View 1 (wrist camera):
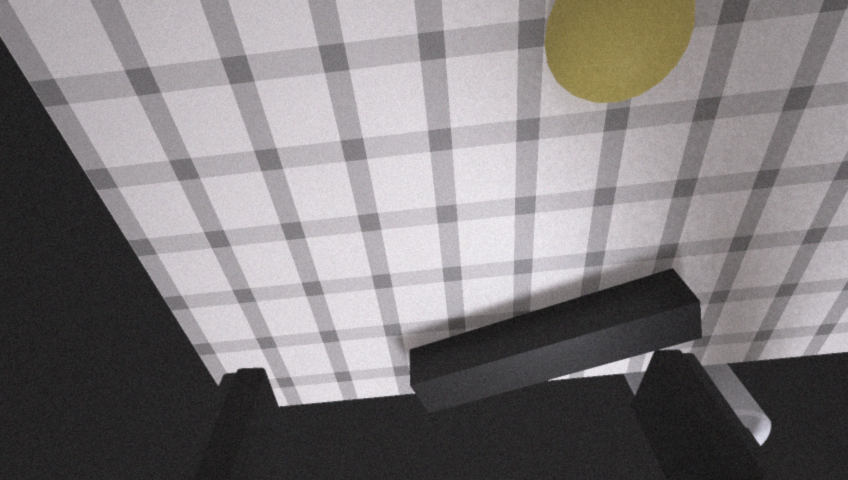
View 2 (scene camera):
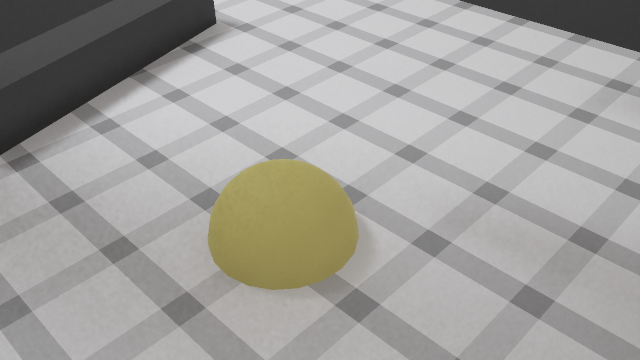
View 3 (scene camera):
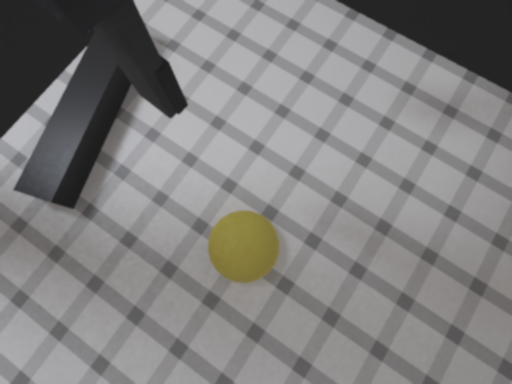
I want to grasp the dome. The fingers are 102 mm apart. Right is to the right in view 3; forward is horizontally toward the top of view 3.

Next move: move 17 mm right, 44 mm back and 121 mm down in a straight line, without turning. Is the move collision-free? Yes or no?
No
